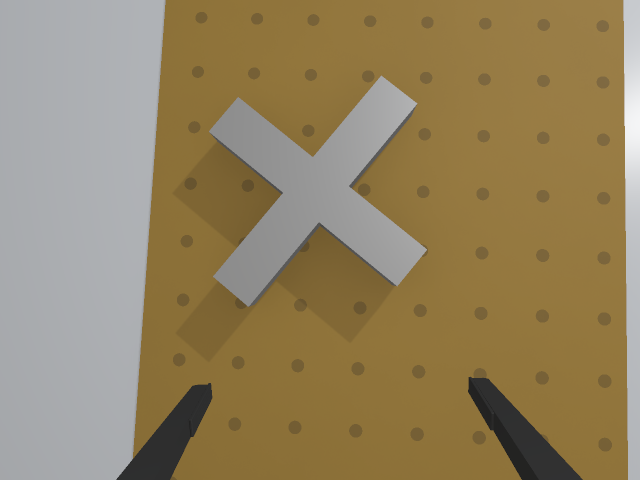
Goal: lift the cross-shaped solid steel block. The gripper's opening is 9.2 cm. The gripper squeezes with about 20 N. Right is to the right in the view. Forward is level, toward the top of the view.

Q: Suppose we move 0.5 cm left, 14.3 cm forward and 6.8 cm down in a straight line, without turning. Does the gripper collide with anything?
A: Yes
